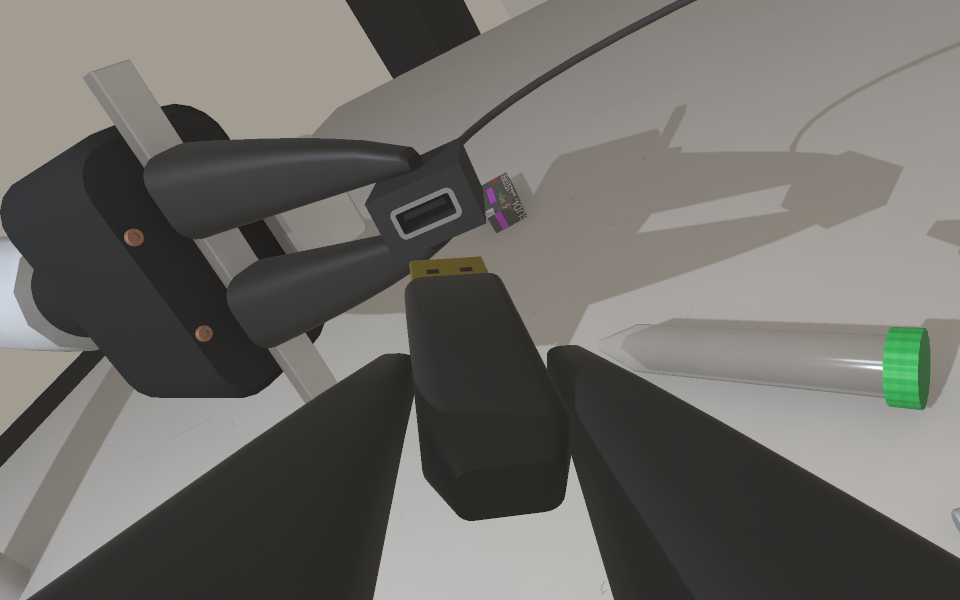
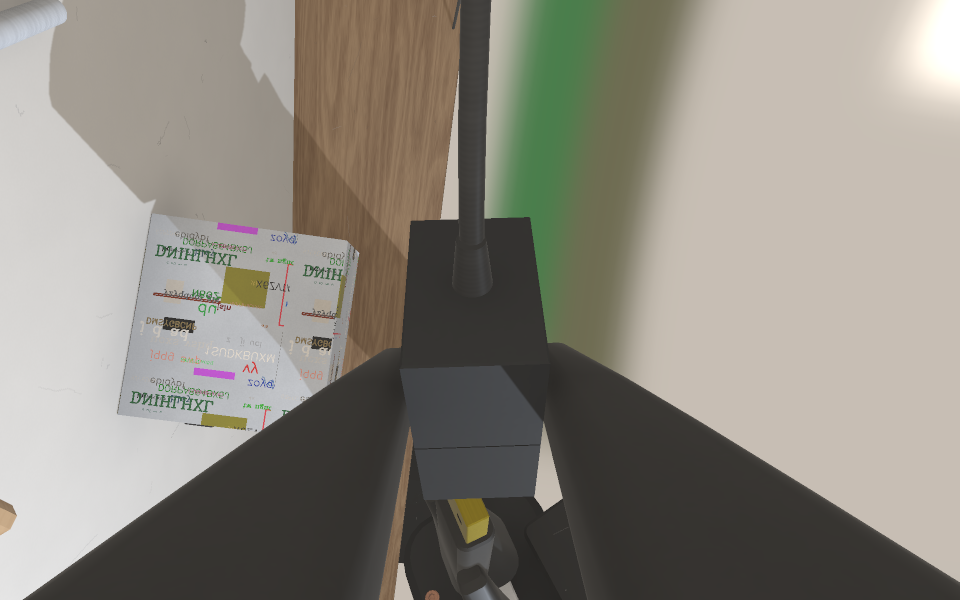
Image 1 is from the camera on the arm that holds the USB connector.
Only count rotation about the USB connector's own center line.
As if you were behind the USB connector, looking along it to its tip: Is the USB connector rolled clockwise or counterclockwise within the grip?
Clockwise
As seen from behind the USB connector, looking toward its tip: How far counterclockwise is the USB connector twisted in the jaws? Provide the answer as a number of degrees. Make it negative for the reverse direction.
-2
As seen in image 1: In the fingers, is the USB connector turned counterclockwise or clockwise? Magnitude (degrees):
Clockwise, 2°
